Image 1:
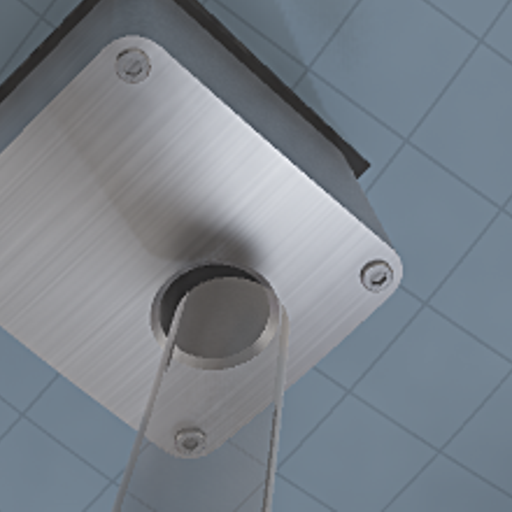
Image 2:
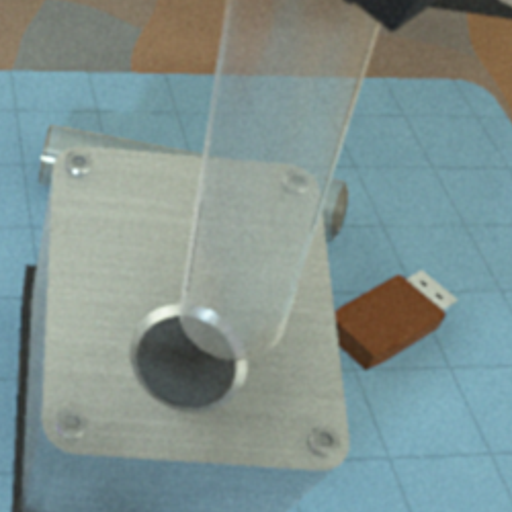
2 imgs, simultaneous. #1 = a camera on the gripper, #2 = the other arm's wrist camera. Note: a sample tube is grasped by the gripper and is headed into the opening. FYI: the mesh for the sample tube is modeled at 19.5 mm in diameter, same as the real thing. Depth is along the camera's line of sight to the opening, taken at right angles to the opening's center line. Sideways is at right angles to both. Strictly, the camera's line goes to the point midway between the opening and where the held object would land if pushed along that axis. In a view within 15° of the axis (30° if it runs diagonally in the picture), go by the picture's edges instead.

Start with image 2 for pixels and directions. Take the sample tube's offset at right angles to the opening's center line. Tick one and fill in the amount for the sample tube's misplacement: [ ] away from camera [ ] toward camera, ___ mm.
Away from camera, 5 mm
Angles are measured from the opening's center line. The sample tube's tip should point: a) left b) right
a
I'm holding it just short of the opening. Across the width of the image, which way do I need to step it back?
To the left.
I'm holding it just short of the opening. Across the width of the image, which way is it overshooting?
To the right.
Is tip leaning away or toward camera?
toward
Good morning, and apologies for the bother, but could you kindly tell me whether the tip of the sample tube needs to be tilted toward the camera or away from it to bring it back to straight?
Away
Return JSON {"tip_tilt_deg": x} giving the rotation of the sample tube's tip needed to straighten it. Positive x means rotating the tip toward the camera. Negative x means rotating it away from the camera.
{"tip_tilt_deg": -3}
